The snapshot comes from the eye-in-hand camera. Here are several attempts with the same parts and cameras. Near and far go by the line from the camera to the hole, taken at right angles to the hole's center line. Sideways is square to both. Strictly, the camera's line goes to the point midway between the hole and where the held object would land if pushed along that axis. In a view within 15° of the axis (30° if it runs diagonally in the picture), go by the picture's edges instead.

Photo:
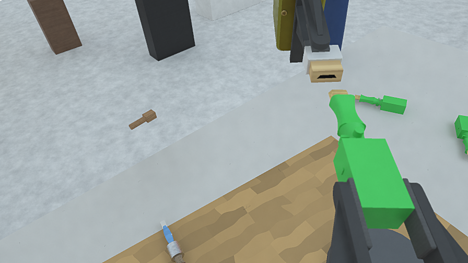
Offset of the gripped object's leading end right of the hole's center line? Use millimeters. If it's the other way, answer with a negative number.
3.5
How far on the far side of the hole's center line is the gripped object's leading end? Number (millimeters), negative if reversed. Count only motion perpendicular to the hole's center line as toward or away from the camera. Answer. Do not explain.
1.9
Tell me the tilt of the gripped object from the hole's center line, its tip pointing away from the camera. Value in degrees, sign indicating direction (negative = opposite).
1
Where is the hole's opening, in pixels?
[327, 76]
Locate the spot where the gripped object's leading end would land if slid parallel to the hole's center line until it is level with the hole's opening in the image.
[333, 76]

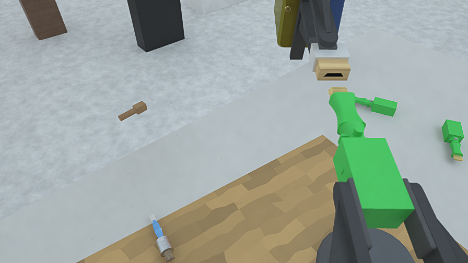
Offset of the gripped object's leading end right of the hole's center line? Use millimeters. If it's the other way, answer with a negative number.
0.0
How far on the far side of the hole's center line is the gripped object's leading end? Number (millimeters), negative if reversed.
0.0
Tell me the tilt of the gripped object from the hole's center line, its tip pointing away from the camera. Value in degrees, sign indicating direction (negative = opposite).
0
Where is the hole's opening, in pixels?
[333, 74]
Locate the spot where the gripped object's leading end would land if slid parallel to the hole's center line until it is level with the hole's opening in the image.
[333, 74]

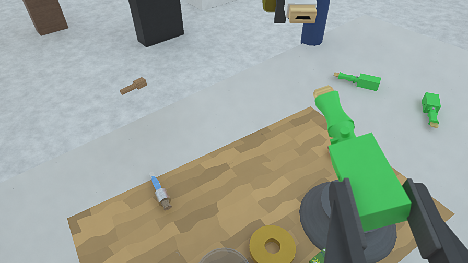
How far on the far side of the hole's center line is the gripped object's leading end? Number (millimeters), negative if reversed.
5.1
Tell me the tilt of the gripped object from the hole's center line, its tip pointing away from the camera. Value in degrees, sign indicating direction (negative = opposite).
-3
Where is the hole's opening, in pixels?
[303, 17]
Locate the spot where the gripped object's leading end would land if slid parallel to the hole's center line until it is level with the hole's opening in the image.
[304, 24]

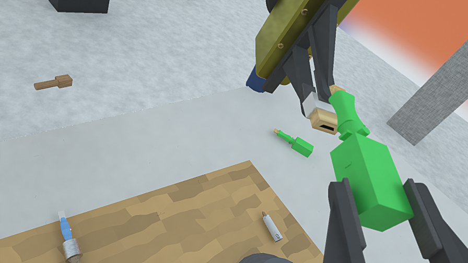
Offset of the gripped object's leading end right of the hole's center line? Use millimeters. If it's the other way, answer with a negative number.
12.5
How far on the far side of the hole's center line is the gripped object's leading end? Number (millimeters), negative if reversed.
-28.5
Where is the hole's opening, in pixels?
[327, 127]
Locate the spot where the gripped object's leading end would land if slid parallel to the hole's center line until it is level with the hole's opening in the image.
[338, 88]
